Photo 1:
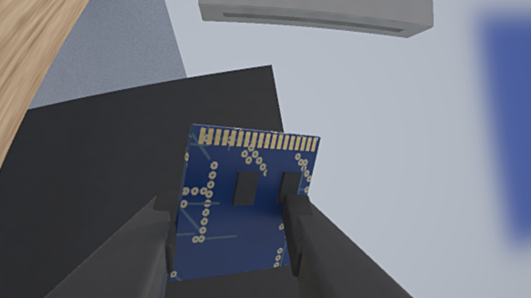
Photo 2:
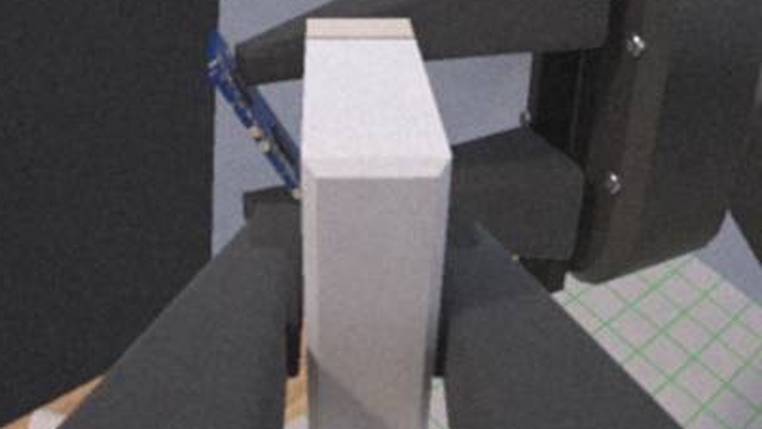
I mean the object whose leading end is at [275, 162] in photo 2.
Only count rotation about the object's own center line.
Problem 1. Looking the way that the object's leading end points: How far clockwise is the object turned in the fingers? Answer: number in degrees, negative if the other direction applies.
31
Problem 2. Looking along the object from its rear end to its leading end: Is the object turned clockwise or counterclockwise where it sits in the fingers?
clockwise
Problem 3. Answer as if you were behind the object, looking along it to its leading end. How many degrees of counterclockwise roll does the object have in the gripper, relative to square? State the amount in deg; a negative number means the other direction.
-31
